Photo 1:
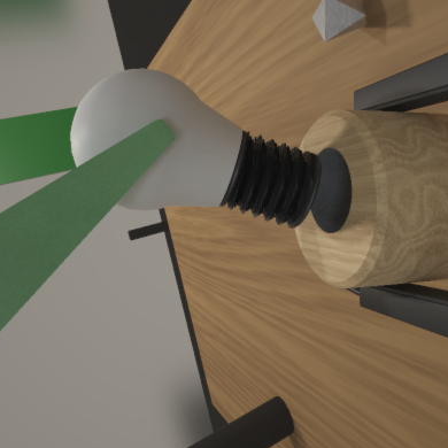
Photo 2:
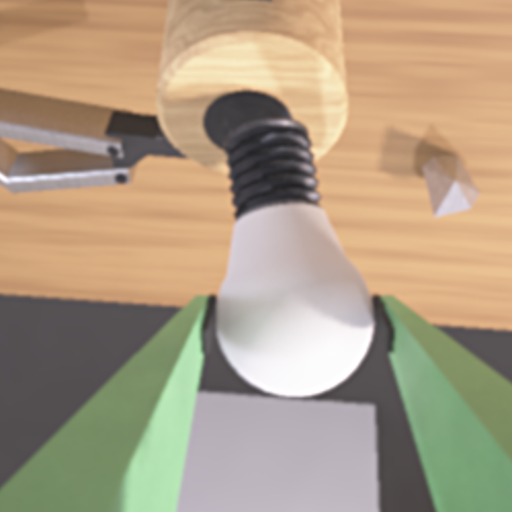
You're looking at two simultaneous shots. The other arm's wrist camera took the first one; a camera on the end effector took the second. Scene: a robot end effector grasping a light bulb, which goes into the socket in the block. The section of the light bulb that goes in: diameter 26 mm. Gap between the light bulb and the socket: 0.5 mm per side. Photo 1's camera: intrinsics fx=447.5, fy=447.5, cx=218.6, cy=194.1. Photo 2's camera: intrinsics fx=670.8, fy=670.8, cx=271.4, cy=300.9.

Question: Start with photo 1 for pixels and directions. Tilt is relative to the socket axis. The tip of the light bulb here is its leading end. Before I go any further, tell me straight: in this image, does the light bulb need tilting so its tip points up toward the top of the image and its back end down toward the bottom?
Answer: Yes

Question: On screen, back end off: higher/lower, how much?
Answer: Higher, 18°

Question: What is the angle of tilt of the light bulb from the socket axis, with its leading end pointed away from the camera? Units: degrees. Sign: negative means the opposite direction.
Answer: -9

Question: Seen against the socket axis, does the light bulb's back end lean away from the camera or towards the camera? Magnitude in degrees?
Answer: away, 9°

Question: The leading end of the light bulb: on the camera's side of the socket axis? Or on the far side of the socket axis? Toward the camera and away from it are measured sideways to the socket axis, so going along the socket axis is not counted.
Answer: far side

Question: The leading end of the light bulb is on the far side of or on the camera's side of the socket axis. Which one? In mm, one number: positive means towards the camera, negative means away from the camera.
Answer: -5.5
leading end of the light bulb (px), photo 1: (305, 191)
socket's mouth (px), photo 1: (328, 190)
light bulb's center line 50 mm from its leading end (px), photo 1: (155, 144)
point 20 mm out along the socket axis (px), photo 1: (268, 191)
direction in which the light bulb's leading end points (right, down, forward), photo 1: [0.95, 0.29, 0.11]
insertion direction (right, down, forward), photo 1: [0.96, -0.02, 0.27]
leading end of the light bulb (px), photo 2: (266, 137)
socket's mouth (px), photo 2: (248, 124)
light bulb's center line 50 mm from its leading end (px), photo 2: (292, 303)
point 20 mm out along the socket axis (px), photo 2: (246, 176)
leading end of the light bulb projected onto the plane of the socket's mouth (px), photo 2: (266, 124)
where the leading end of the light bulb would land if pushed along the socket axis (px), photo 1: (319, 191)

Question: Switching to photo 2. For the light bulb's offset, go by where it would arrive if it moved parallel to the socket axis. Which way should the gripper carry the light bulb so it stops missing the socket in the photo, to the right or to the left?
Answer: It should carry it to the left.

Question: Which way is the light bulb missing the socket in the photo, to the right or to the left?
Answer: It's missing it to the right.
